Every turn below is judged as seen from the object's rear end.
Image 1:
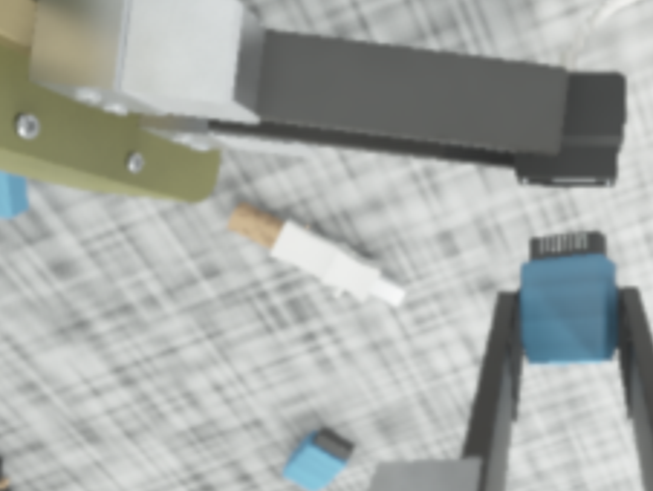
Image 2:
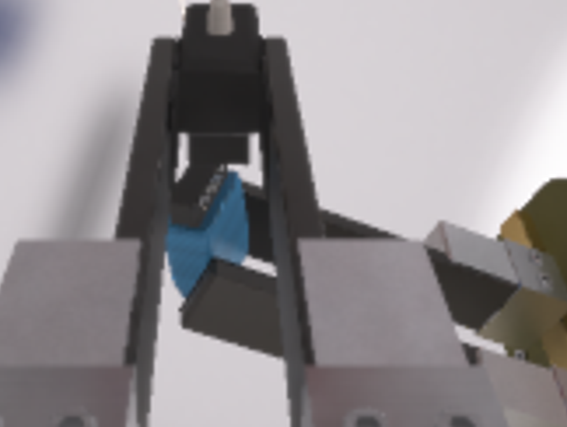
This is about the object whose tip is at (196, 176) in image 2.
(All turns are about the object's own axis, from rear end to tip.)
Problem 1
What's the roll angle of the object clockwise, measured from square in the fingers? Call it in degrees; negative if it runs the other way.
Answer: -21
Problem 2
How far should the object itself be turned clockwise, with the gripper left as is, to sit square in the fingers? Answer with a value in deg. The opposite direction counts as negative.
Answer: 21
